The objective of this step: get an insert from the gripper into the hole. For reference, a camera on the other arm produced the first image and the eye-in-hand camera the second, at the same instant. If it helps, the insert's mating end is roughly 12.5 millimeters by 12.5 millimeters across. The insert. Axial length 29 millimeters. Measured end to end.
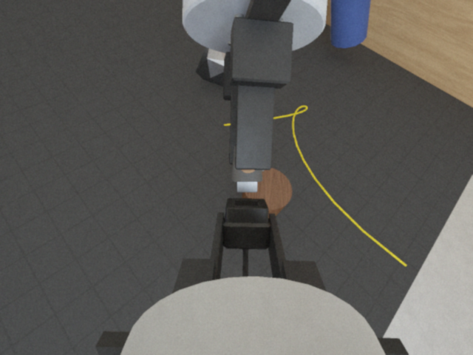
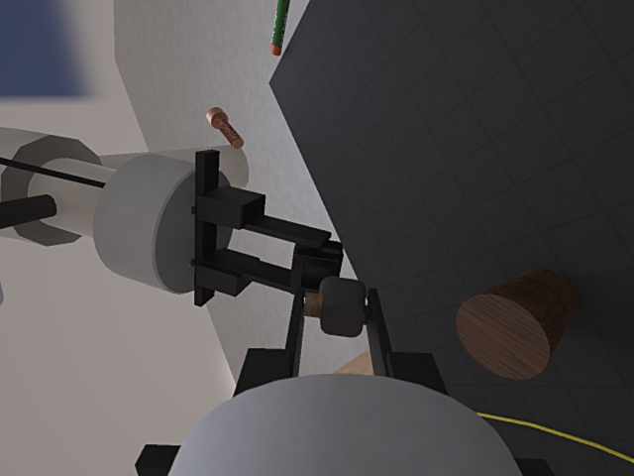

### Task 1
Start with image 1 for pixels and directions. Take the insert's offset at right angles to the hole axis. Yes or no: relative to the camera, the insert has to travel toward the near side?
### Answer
Yes
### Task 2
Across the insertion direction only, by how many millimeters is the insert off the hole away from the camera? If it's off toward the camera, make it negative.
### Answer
+14 mm
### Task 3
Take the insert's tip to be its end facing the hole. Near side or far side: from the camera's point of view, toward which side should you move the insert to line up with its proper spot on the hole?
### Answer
Near side
